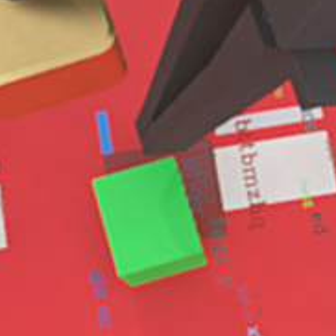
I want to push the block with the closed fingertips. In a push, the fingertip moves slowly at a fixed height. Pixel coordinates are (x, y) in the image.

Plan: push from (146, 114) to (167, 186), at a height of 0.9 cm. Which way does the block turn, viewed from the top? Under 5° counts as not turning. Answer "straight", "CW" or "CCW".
CW
